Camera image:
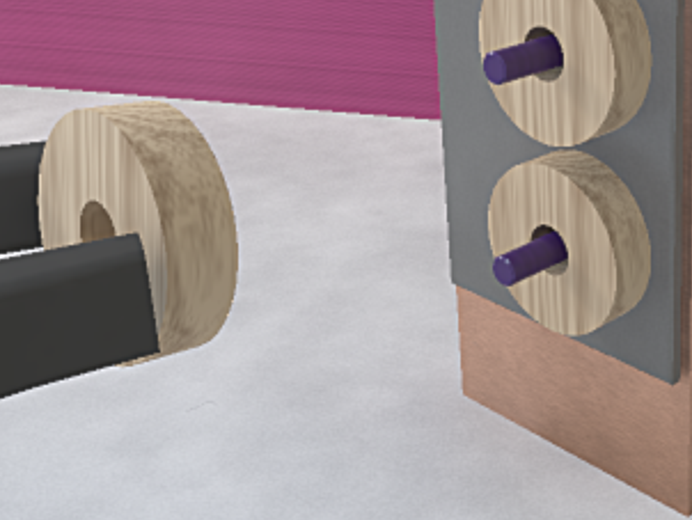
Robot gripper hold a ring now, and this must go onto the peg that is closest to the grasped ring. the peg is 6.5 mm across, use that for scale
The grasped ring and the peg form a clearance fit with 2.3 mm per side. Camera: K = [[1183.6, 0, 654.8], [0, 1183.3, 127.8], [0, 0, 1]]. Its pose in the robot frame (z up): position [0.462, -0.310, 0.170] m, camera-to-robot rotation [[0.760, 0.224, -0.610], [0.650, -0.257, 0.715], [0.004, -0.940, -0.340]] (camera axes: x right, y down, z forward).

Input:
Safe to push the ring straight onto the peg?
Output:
Not yet. Tilt the ring's back end 7° down in the image and 4° farther from the camera, pivoting on its leading end. Shift the ring 8.5 mm up in the image and 3.8 mm closer to the camera. Then slide it straight on.
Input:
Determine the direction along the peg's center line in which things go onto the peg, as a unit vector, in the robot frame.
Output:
[0.00, 1.00, 0.00]
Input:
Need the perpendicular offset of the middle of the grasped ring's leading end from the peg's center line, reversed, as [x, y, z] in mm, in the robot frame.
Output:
[0.1, 0.0, 9.3]
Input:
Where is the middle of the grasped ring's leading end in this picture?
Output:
[169, 224]
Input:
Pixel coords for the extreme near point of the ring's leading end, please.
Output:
[233, 207]
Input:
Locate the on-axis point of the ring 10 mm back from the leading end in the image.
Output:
[103, 237]
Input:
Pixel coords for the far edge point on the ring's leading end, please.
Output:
[113, 239]
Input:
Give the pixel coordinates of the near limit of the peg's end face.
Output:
[502, 66]
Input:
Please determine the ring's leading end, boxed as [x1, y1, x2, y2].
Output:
[108, 100, 239, 346]
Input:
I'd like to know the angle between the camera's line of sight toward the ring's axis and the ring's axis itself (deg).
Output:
63
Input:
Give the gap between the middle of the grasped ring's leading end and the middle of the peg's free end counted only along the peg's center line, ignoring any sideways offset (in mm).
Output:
65.4
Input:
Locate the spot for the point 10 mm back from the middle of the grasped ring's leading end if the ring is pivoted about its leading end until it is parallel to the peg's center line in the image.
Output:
[104, 246]
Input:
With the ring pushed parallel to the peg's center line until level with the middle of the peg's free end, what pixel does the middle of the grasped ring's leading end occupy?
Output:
[494, 116]
